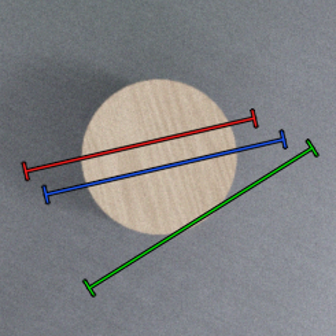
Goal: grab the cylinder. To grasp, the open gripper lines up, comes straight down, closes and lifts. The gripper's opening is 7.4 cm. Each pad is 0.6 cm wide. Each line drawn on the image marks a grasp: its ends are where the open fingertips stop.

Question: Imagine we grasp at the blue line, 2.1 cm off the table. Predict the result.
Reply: It's held firmly, and lifts cleanly.
